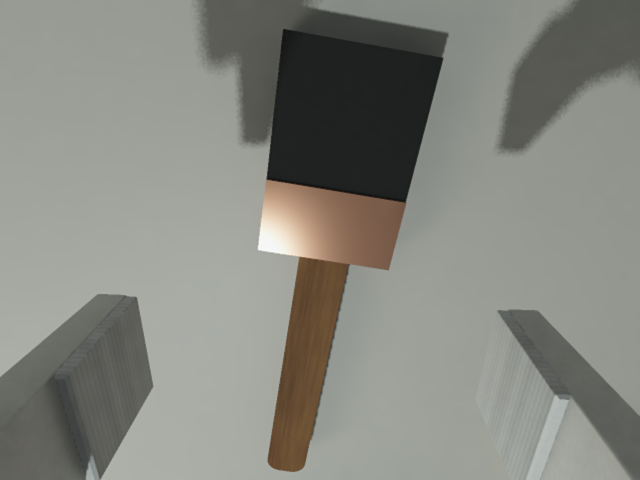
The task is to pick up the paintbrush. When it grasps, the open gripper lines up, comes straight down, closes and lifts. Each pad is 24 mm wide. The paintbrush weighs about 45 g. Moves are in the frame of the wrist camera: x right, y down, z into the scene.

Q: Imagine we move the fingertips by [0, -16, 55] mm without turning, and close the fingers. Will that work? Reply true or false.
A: false

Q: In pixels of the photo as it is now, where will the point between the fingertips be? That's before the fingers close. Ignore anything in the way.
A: [317, 260]
